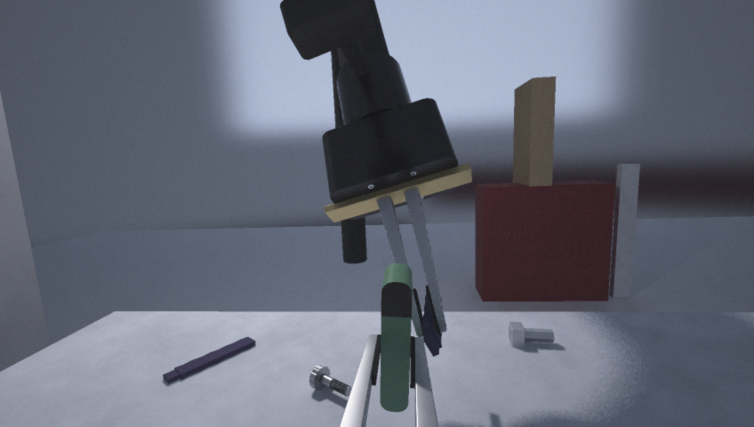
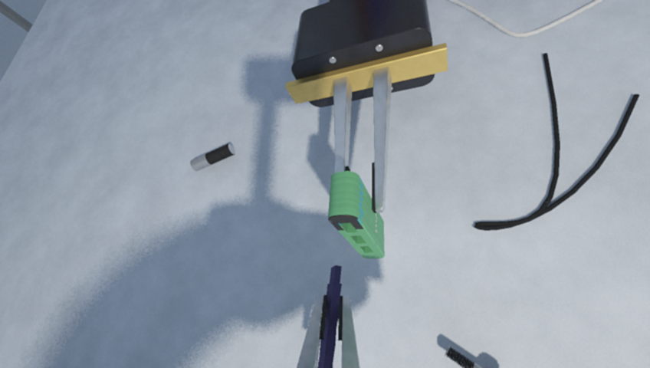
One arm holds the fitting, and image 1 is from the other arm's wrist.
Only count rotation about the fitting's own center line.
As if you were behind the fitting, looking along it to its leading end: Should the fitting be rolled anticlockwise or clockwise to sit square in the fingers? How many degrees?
anticlockwise, 14°

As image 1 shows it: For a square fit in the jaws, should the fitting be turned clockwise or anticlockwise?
clockwise

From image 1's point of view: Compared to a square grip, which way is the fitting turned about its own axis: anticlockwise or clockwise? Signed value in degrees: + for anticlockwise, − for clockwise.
14

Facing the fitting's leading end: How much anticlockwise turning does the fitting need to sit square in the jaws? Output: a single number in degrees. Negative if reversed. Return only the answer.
-14
